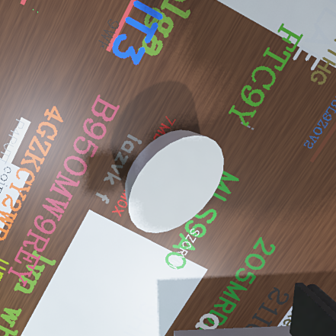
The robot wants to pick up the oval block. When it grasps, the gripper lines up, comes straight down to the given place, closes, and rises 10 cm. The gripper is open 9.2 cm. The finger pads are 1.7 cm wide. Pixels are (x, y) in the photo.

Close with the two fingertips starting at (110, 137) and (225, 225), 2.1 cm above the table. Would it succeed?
Yes.
